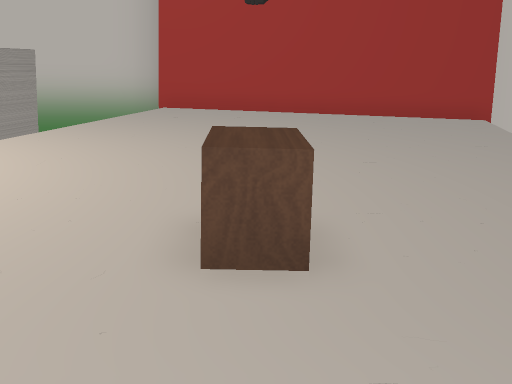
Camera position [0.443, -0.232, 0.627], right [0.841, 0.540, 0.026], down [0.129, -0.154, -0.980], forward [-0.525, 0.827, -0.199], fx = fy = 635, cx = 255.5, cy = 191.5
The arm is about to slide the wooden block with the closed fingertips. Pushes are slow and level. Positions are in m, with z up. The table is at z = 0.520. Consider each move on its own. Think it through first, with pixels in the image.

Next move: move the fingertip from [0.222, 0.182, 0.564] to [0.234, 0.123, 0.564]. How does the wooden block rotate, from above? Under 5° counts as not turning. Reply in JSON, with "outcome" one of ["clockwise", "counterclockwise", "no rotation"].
Center of mass: [254, 189]
Path: [304, 150] to [277, 161]
The line of the push goes through the center of mass.
That leaves almost no lever to turn it.
Answer: {"outcome": "no rotation"}

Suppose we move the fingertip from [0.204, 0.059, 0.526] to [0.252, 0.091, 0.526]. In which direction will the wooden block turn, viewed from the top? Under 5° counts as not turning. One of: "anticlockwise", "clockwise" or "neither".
Center of mass: [254, 189]
Path: [178, 230] to [274, 232]
The line of the push goes through the center of mass.
That leaves almost no lever to turn it.
Answer: neither

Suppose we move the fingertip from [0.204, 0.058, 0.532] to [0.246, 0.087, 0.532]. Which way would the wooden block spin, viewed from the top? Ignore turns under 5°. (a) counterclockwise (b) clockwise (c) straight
Center of mass: [254, 189]
Path: [178, 220] to [262, 222]
The line of the push goes through the center of mass.
That leaves almost no lever to turn it.
Answer: c
